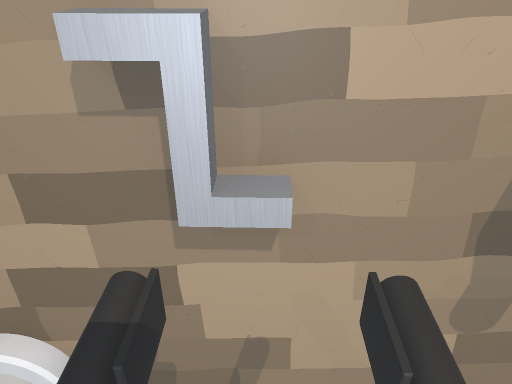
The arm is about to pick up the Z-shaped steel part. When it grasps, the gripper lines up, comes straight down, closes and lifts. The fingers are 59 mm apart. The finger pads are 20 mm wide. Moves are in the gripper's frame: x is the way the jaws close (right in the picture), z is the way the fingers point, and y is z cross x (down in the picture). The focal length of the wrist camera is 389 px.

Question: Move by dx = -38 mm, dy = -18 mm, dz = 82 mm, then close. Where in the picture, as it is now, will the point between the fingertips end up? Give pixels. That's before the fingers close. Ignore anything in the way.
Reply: (181, 135)

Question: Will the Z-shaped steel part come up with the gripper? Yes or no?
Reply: Yes

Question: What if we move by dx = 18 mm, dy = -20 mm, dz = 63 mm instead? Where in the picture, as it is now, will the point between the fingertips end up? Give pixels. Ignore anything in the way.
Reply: (309, 149)
